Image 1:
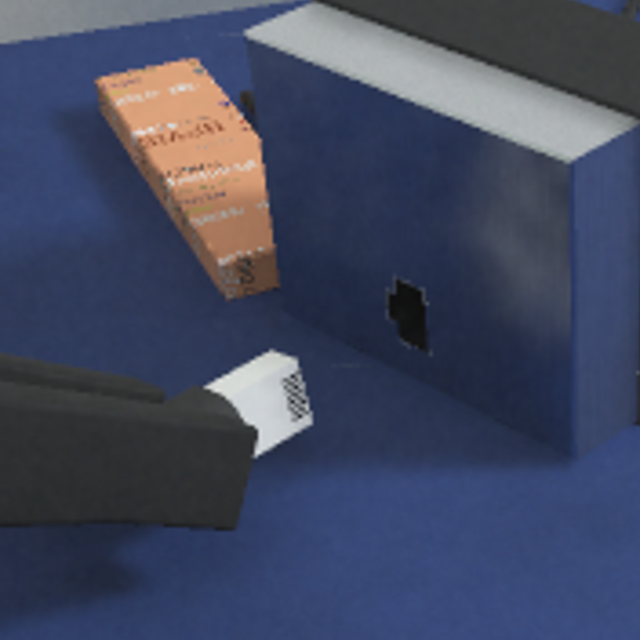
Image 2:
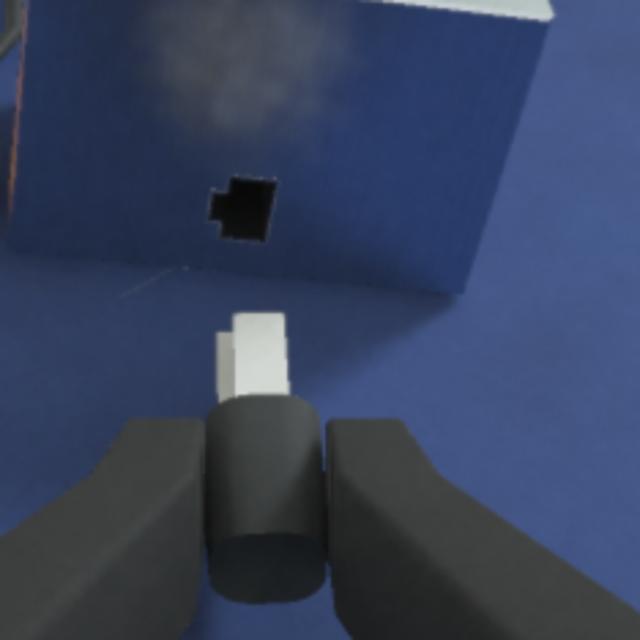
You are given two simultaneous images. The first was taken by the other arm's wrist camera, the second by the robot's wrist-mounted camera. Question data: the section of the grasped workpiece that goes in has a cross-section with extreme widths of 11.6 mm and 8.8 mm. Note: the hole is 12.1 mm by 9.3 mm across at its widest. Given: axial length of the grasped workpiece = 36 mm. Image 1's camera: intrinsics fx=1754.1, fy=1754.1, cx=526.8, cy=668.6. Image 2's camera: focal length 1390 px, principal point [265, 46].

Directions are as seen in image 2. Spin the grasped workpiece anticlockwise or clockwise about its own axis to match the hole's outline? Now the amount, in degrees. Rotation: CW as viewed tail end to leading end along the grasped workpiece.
clockwise, 9 degrees
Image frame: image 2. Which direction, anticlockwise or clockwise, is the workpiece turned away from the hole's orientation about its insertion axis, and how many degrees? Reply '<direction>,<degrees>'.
anticlockwise,9
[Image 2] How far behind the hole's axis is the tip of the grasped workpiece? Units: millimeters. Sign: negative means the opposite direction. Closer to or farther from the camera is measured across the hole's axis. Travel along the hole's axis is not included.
0.1
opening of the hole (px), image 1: [411, 315]
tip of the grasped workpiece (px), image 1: [292, 386]
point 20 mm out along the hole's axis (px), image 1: [325, 364]
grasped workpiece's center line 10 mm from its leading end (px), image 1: [245, 413]
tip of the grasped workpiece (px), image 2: [258, 343]
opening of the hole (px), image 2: [247, 209]
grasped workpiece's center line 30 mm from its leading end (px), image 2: [266, 528]
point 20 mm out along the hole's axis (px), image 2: [251, 301]
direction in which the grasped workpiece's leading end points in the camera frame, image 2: [-0.03, -0.55, 0.84]
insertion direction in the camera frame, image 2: [-0.03, -0.55, 0.84]
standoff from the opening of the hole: 27.9 mm
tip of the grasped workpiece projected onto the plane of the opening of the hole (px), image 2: [253, 210]
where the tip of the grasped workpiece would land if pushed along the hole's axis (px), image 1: [414, 317]
